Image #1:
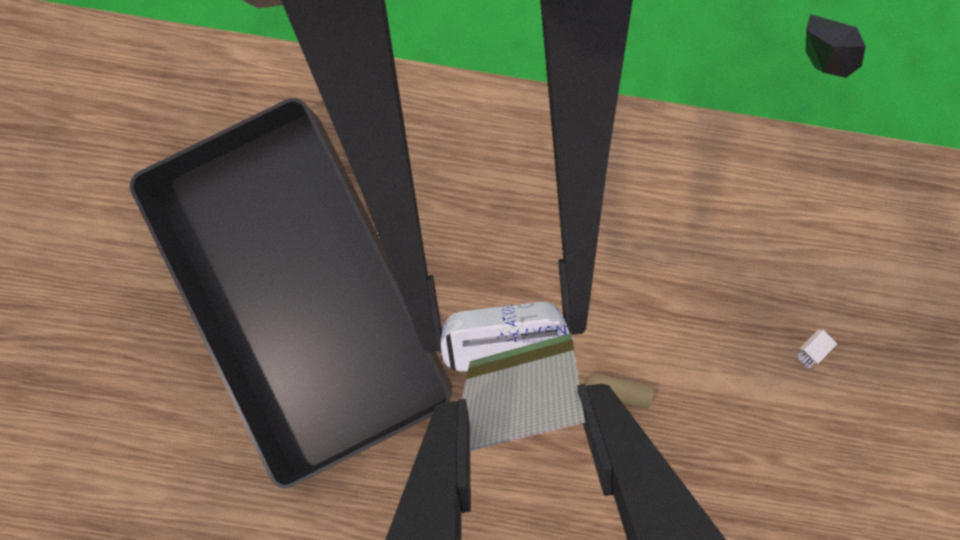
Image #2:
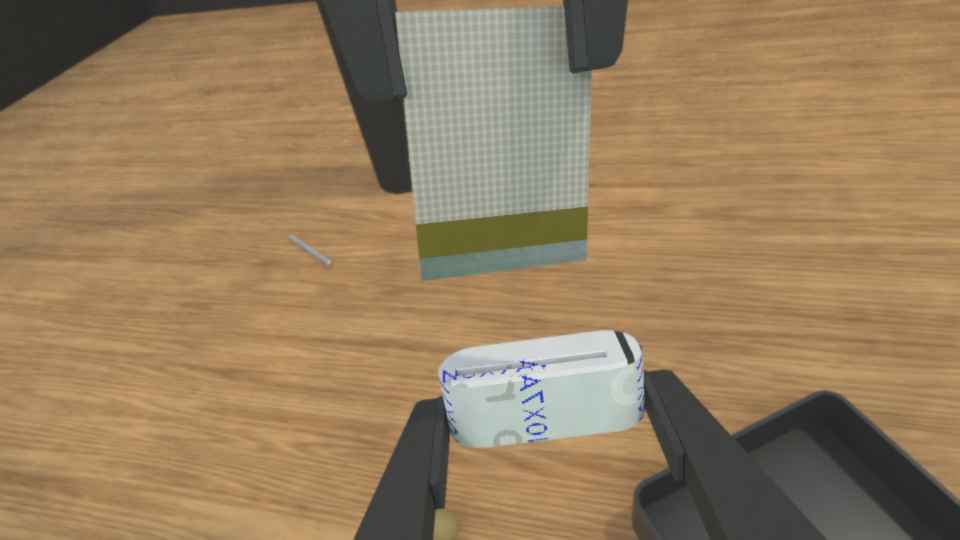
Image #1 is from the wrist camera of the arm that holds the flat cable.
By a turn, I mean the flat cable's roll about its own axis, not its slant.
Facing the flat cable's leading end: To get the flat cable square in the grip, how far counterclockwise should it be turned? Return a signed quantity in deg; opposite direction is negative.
12.3
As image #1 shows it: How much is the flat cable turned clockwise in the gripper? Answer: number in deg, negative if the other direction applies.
-12.3
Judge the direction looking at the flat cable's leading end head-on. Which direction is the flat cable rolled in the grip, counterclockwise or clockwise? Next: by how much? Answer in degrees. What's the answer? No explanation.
clockwise, 12.3°
